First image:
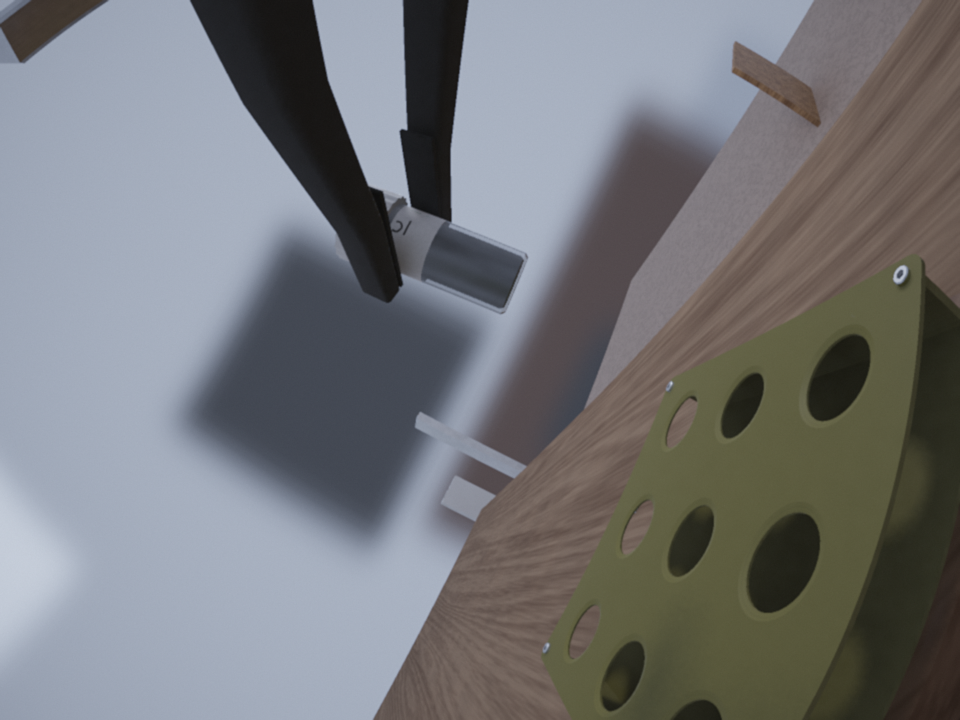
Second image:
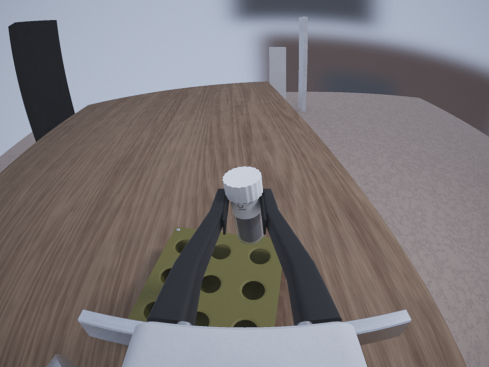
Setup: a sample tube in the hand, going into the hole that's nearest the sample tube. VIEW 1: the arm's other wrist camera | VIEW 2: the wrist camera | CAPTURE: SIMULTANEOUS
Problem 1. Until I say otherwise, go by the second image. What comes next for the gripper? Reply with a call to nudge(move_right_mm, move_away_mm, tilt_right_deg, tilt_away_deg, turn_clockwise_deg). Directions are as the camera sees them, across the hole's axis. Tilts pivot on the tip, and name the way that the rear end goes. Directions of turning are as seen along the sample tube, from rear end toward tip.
nudge(0.4, 0.8, 4, 0, 0)
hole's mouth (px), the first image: [739, 404]
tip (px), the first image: [516, 285]
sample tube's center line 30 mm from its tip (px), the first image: [418, 245]
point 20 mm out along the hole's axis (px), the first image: [686, 374]
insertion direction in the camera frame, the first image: [0.89, 0.45, -0.06]
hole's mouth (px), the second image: [253, 289]
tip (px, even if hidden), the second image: [250, 235]
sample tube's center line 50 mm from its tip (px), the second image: [241, 177]
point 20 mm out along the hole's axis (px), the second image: [253, 278]
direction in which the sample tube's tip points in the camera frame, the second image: [0.12, 0.82, 0.55]
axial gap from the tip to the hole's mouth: 75 mm
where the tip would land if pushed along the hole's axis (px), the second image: [253, 290]
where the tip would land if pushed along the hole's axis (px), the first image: [740, 404]
